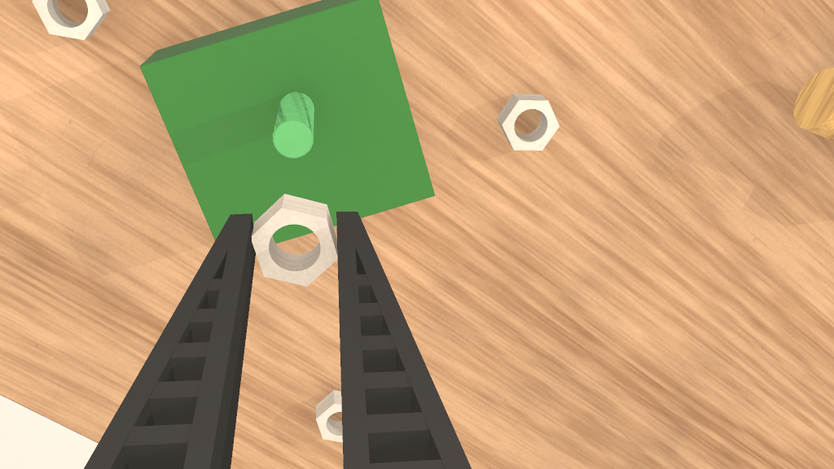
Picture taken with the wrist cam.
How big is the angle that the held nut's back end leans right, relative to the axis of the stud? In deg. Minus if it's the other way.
-1.2
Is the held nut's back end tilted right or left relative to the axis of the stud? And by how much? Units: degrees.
left, 1.2 degrees
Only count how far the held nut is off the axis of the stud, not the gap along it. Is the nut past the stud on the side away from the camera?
Yes
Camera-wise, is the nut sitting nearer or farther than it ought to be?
farther
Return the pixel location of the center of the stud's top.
(292, 139)
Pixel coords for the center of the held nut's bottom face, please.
(296, 232)
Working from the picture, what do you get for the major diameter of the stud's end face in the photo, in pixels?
40 px
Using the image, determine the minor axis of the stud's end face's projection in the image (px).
37 px
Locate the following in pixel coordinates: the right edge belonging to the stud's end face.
(312, 142)
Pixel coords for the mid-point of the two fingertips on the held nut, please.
(295, 232)
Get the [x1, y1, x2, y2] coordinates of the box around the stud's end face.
[272, 120, 312, 158]
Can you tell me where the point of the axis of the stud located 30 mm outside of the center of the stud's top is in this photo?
(287, 181)
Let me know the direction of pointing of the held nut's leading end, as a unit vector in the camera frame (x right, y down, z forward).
[-0.09, -0.39, 0.92]
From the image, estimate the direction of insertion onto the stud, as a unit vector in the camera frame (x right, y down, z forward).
[-0.11, -0.40, 0.91]
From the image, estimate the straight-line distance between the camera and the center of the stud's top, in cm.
19.2 cm
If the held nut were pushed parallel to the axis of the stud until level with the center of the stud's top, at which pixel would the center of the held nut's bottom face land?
(300, 186)
